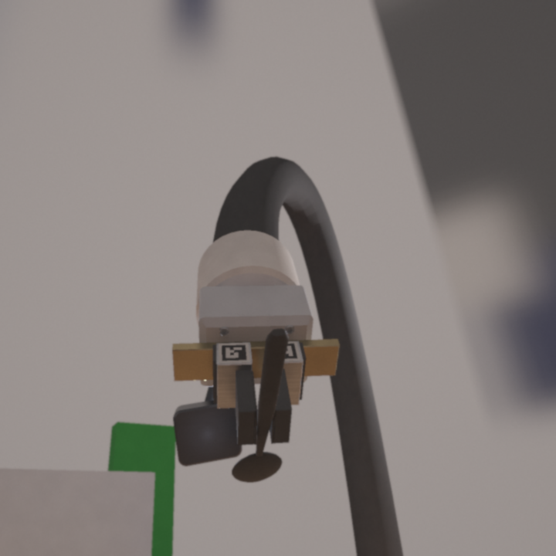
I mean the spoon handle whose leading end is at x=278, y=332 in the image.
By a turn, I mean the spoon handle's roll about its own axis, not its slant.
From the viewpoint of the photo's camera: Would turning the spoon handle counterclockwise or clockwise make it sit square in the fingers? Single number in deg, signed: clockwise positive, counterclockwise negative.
+6
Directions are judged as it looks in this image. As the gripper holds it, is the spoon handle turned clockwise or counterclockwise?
counterclockwise
